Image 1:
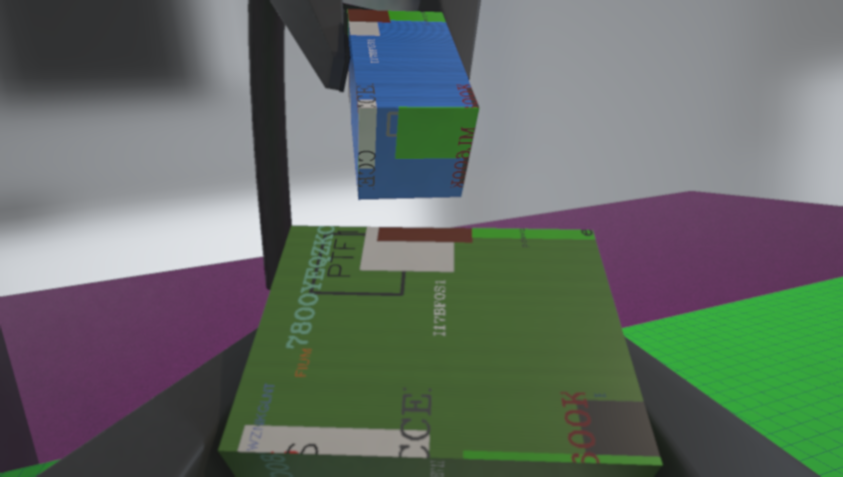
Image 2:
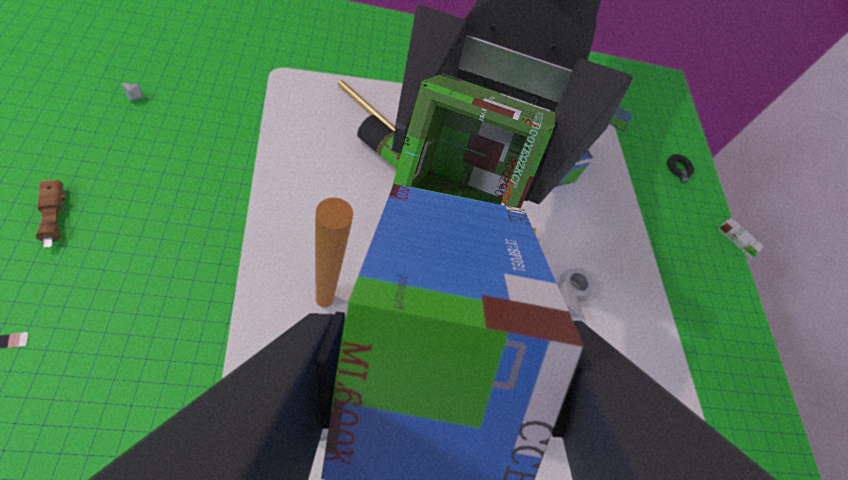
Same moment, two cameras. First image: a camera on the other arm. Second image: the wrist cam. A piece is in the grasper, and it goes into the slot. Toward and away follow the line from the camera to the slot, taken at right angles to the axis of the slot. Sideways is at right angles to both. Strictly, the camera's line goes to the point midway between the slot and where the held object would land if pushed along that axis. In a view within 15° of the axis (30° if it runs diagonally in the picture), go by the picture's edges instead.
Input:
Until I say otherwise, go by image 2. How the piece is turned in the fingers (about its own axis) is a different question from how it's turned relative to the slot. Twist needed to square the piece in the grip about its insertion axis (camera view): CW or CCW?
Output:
CCW
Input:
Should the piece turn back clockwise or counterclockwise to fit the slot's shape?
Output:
clockwise
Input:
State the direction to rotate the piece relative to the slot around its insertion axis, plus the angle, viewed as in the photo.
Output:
clockwise, 6°
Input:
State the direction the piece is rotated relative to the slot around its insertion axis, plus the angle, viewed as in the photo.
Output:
counterclockwise, 6°
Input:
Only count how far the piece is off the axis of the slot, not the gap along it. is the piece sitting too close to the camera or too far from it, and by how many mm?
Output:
too far from the camera, 6.0 mm
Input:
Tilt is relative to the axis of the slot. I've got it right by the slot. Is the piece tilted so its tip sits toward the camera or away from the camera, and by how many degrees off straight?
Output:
Tip away from the camera, 5°
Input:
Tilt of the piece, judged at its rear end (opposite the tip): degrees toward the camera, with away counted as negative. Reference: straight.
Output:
5°
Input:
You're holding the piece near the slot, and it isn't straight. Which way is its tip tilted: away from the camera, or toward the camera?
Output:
away
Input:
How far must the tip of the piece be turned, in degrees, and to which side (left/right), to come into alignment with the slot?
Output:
10 degrees, right
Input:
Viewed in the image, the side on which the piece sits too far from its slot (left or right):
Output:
Right
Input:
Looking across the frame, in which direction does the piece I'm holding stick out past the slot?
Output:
To the right.
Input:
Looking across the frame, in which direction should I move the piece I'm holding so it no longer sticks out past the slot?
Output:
To the left.
